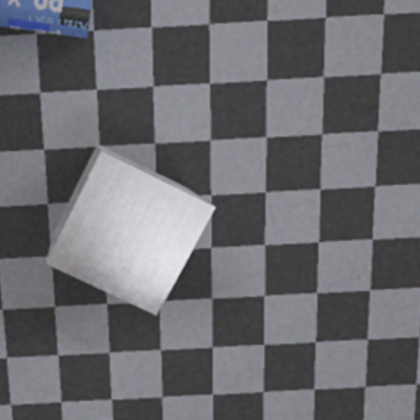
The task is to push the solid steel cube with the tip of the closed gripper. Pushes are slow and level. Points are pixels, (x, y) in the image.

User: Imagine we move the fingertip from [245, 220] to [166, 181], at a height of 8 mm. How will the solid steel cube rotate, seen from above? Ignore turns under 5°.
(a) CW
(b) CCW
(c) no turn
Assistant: b

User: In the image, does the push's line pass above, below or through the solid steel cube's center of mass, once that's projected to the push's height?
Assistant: Above it

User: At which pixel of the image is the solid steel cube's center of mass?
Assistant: [124, 221]

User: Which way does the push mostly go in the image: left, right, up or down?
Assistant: left
